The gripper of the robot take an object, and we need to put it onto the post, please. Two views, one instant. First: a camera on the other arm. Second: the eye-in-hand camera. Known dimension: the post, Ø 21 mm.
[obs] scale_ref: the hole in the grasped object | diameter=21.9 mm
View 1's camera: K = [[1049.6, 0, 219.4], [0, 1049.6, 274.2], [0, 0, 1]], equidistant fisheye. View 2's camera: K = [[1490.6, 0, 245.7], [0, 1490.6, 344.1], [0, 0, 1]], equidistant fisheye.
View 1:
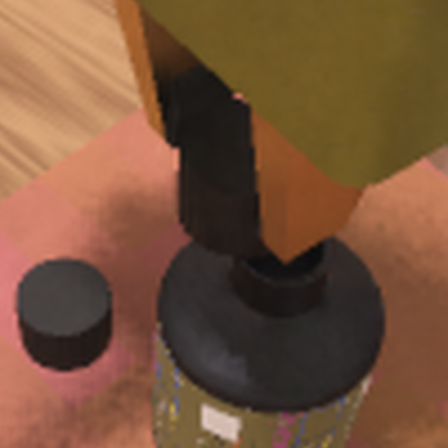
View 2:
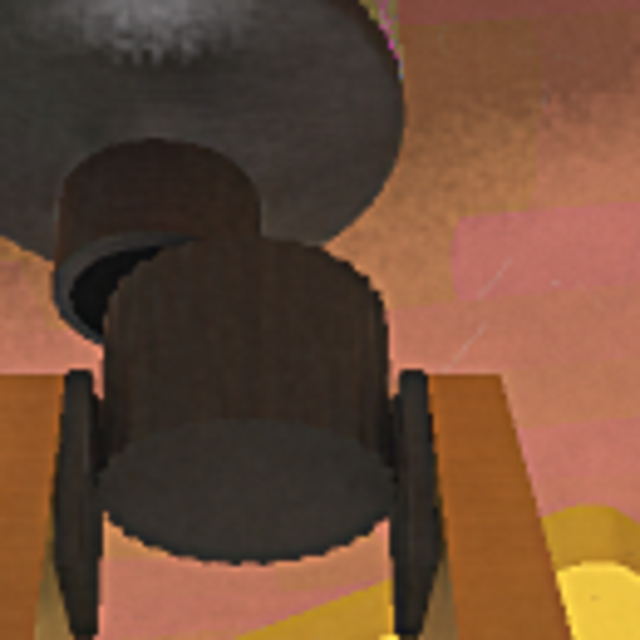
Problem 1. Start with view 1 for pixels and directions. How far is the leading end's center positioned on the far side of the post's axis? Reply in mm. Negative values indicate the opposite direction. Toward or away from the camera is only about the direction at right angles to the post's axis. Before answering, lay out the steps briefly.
View 1: leading end at (239, 208), post at (285, 244)
View 2: leading end at (246, 323), post at (155, 301)
Let g be the gap along the axis, d the offset away from view 1's camera, and s the offset to the right in view 1
s ≈ -10.7 mm
In view 1 it looks 5.5 mm out along the axis: 0.63 g + 0.78 d + 0.03 s = 5.5
In view 2 it looks 8.5 mm across the axis (right is positive): 0.74 d - 0.68 s = 8.5
Solving: g = 7.2 mm, d = 1.7 mm
Final answer: 1.7

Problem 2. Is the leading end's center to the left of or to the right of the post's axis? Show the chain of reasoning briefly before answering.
Leading end at (239, 208), post at (285, 244)
Gap along the axis ≈ 7.1 mm
Pushed straight on, it lands at (236, 229)
Its miss has a component of 50.8 px left
Scale that way ≈ 4.74 px/mm
Offset = 50.8 / 4.74 = 10.7 mm
Final answer: left

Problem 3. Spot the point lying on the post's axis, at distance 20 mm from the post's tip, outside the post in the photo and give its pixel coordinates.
(298, 181)

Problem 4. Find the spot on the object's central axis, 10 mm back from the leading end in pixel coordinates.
(243, 175)

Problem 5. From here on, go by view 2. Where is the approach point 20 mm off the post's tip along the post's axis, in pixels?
(148, 475)

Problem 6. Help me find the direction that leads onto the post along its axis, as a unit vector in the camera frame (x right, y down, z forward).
[0.00, -0.82, 0.57]

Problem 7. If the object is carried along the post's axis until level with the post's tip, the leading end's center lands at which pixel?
(246, 263)
